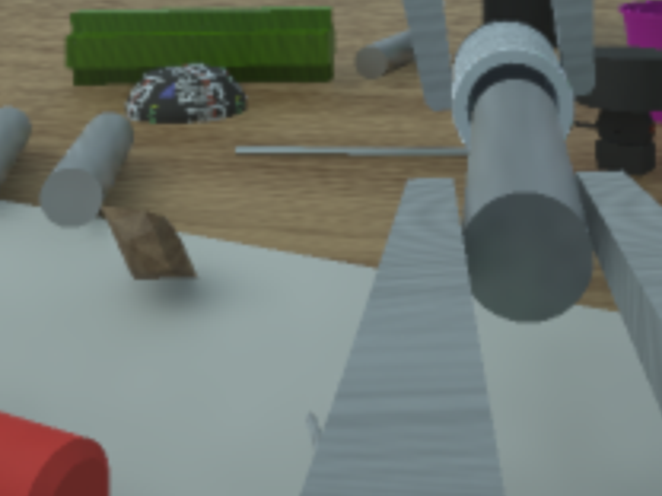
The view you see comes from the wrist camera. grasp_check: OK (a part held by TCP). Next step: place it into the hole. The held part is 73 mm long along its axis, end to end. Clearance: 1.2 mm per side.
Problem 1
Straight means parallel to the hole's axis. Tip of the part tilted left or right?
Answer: Right

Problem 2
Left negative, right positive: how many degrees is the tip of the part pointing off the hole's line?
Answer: 2°

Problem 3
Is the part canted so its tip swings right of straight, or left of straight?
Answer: Right
